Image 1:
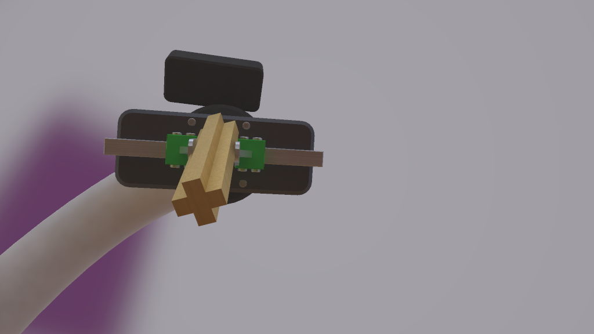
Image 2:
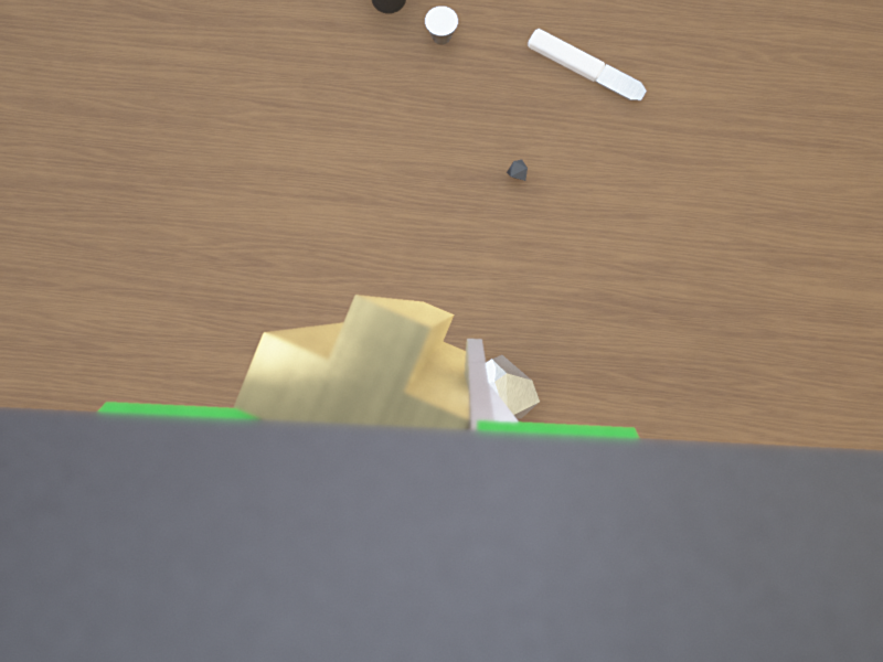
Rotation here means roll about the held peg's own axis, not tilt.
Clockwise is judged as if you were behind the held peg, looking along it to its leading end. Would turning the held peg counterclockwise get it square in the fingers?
yes

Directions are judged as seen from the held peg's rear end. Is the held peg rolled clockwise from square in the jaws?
yes

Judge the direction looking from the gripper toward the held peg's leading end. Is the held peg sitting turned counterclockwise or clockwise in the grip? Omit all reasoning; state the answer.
clockwise

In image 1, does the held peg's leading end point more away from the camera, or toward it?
toward

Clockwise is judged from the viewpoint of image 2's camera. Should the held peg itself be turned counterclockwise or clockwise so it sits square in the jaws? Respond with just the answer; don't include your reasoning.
counterclockwise

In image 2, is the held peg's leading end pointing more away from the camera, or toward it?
away
